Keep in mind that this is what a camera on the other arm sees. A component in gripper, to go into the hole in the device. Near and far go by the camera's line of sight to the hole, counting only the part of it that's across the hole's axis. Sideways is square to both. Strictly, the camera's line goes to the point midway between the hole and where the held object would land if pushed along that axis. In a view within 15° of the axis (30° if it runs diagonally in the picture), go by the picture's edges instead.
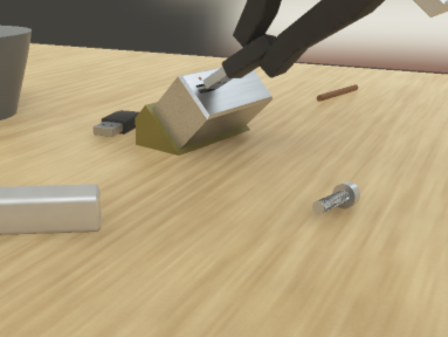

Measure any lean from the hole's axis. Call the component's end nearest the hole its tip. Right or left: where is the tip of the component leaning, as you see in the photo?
left

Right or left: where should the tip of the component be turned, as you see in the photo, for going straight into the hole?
right

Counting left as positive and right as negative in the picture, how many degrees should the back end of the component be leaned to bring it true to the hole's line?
15°
